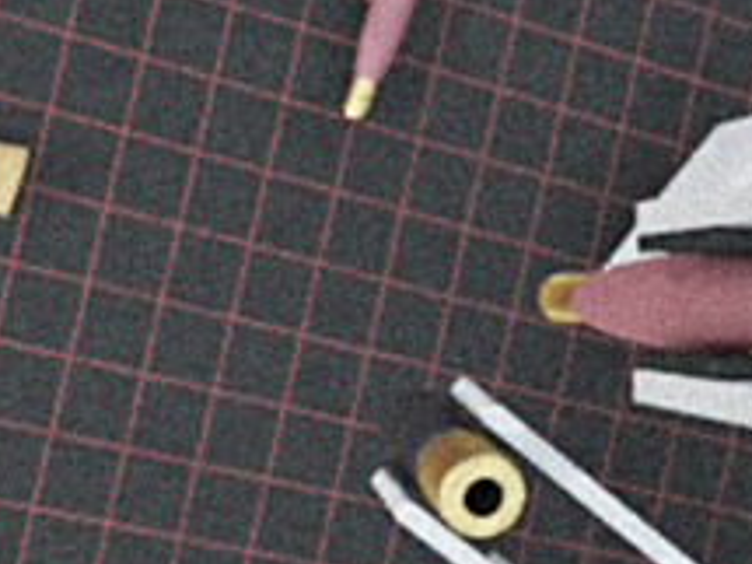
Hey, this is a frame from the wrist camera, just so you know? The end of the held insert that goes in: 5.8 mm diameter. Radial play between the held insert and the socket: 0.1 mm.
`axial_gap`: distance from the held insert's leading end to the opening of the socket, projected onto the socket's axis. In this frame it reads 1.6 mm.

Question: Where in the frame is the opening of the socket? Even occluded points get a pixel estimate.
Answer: [483, 497]
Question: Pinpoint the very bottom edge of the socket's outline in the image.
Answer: [482, 518]
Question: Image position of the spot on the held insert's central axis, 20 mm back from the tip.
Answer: [640, 300]
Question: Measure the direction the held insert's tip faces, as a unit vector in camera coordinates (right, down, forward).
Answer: [-0.11, -0.03, 0.99]
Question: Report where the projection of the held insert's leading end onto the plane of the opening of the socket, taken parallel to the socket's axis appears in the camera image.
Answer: [551, 295]
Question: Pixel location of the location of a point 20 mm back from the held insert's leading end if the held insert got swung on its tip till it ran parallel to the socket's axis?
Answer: [632, 336]
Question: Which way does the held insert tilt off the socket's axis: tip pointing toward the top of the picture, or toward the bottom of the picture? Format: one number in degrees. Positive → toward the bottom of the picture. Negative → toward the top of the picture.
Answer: 12
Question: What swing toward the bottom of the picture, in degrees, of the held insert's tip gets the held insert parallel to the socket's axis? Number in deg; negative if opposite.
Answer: -12
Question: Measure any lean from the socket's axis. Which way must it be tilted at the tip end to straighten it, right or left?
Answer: right
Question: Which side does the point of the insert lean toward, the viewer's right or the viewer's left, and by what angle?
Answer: The viewer's left, 2°
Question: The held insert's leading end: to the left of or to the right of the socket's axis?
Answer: Right
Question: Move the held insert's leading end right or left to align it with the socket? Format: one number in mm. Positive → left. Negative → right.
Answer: 7.2
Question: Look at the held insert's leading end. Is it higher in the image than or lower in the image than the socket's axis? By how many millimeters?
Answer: 28.1 mm higher
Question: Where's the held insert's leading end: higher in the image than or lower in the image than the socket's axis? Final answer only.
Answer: Higher
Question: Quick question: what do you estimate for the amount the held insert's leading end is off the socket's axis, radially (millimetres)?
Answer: 29.0
